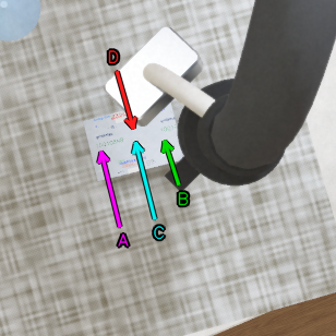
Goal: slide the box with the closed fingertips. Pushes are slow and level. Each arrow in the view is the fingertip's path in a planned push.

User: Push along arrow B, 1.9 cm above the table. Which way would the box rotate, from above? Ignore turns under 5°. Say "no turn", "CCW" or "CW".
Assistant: CCW
